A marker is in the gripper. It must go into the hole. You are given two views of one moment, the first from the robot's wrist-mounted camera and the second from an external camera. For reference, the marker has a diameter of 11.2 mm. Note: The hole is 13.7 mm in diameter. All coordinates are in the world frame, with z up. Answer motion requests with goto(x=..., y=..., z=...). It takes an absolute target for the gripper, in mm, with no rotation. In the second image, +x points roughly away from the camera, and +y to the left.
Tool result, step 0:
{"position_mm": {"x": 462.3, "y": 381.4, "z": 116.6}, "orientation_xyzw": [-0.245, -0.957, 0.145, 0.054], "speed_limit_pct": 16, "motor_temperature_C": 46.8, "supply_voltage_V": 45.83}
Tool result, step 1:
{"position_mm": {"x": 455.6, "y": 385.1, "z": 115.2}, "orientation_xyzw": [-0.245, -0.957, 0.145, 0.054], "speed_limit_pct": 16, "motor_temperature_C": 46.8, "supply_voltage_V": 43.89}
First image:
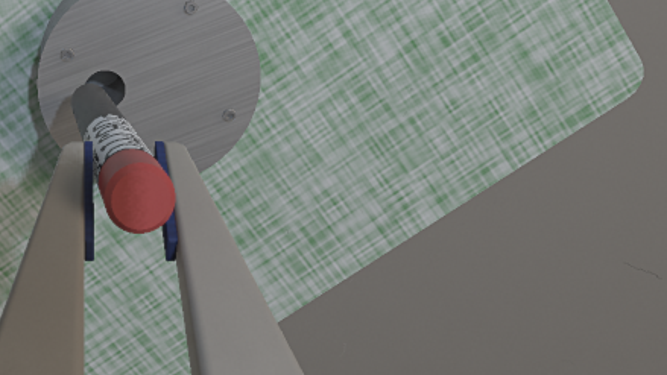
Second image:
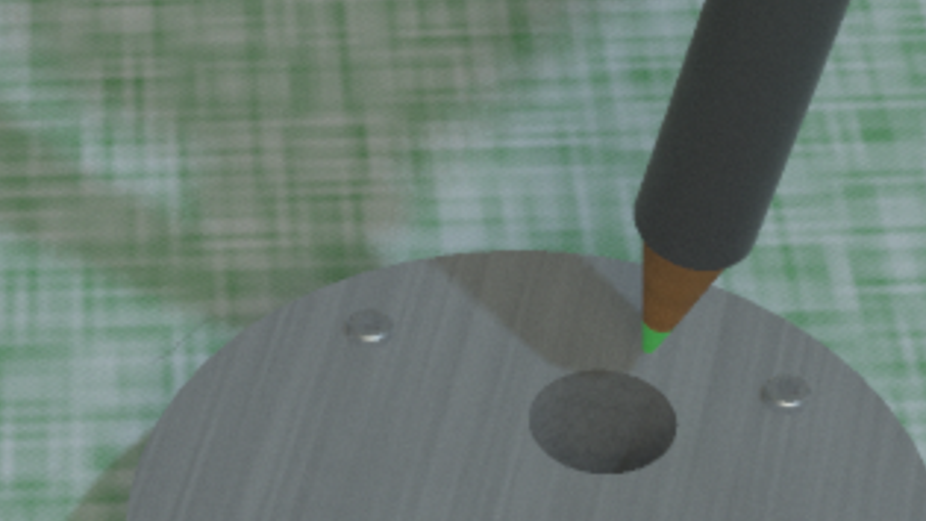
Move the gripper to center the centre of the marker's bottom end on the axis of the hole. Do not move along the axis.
goto(x=450.1, y=388.9, z=115.2)
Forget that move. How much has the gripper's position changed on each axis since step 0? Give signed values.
{"x": -6.7, "y": 3.7, "z": -1.4}
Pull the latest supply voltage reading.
43.89 V
